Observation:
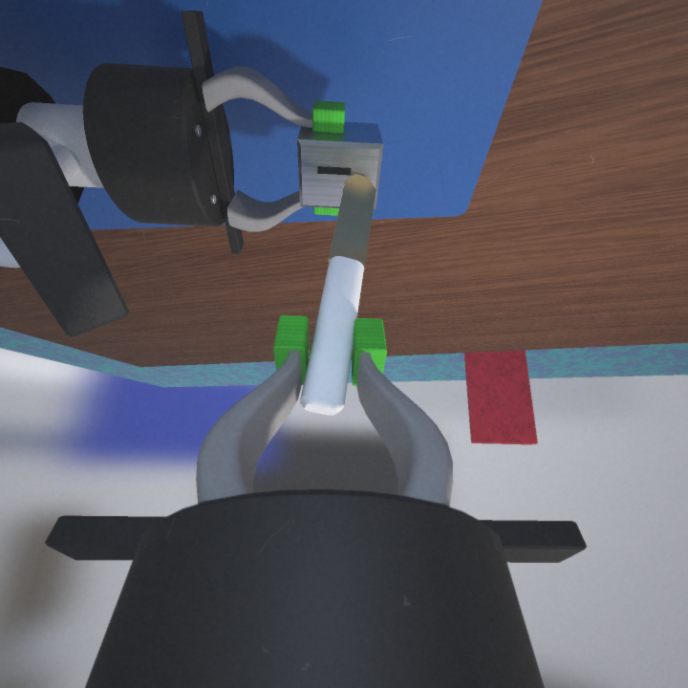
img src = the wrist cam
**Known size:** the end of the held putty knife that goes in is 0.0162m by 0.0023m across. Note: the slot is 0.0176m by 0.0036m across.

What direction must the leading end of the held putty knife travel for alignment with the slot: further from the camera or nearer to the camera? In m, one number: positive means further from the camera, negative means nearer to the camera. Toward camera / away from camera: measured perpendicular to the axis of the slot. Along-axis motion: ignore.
-0.0031
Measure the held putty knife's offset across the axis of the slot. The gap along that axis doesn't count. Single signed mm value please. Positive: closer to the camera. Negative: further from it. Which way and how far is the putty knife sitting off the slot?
-3.1
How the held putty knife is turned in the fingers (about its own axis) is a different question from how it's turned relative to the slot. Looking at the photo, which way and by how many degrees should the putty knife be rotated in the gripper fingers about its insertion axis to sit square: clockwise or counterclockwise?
counterclockwise, 11°
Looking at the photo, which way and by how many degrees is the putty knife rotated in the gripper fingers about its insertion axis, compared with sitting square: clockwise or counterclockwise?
clockwise, 11°
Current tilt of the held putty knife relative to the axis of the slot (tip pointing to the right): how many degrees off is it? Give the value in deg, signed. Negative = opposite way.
9
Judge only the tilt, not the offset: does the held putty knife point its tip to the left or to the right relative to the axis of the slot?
Right
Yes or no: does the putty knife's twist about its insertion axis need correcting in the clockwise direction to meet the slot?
No
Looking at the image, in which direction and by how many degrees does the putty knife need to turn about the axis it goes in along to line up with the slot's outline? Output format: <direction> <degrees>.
counterclockwise 12
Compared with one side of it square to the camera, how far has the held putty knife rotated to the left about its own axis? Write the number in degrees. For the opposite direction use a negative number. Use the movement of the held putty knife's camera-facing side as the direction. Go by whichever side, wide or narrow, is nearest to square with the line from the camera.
-8
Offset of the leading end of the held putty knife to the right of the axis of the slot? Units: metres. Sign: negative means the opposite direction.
0.0142
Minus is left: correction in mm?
-14.2 mm
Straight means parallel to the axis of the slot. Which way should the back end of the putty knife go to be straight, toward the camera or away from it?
Toward the camera, by 15°.
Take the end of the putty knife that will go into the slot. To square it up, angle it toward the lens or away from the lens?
Away from the lens
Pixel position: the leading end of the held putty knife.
(361, 176)
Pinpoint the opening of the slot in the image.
(334, 170)
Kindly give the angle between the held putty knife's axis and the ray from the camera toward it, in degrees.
35
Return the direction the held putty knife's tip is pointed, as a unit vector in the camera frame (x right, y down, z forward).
[0.14, -0.87, 0.48]
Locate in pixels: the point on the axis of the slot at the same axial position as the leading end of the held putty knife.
(334, 171)
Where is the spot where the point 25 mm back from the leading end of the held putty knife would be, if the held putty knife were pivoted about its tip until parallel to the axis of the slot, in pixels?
(364, 196)
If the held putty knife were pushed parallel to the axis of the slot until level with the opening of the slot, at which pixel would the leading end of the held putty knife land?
(361, 175)
